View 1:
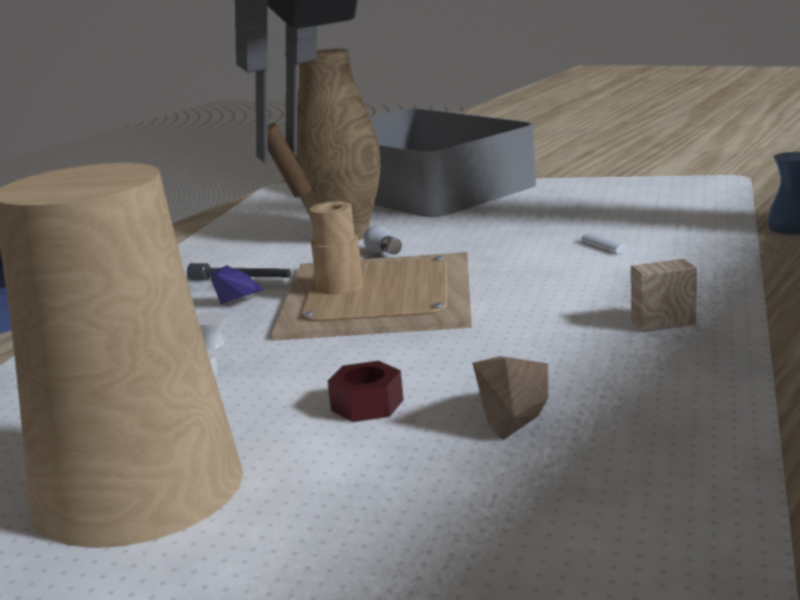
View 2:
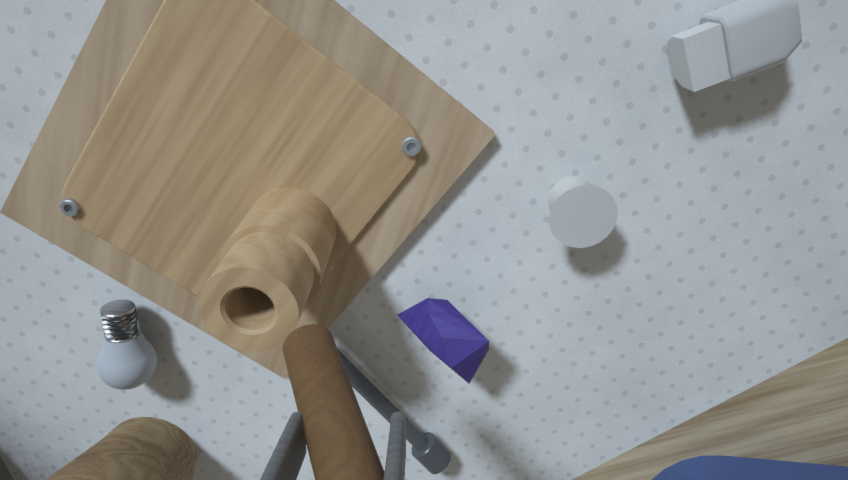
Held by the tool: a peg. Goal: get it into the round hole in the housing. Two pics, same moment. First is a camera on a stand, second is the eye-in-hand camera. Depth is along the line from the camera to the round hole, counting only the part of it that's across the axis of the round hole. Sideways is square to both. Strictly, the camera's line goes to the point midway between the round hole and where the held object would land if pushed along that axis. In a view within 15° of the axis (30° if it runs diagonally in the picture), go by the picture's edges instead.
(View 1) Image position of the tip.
(302, 192)
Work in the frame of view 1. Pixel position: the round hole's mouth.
(330, 207)
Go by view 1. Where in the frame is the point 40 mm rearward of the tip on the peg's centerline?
(271, 136)
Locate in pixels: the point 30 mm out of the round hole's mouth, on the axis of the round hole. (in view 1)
(325, 160)
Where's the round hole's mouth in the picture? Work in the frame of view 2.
(248, 311)
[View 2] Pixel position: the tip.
(308, 345)
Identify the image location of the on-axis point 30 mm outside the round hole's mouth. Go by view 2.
(208, 387)
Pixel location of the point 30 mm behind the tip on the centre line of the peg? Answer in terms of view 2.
(338, 439)
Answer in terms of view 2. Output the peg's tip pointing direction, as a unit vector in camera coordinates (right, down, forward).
[-0.36, -0.46, 0.81]
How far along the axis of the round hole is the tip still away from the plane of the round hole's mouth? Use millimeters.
13.7 mm
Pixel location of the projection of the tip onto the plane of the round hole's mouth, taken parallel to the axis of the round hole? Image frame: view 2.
(318, 313)
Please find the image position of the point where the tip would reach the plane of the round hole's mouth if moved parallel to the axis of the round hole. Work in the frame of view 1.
(305, 213)
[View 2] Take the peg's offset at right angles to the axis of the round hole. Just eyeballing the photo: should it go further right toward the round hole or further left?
It should go further left.
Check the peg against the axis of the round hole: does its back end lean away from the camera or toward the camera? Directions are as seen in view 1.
toward
